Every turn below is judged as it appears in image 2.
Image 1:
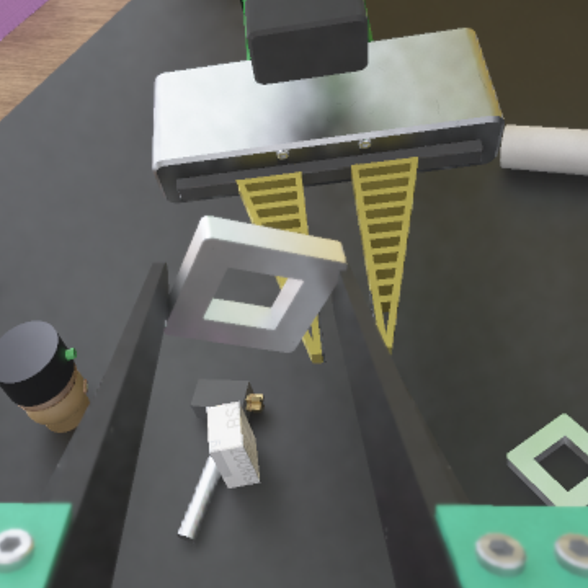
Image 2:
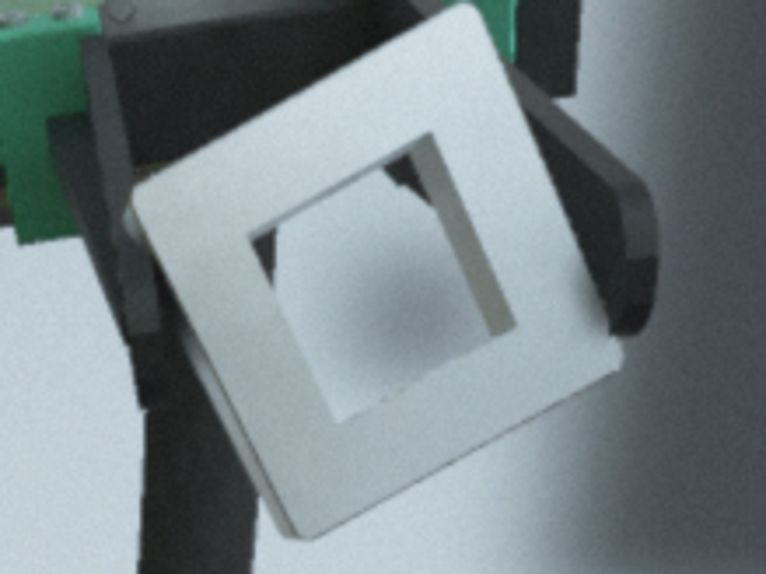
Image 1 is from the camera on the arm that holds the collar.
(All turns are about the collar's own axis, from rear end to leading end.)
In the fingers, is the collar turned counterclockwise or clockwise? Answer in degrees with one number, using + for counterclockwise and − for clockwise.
20

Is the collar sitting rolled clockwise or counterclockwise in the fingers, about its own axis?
counterclockwise
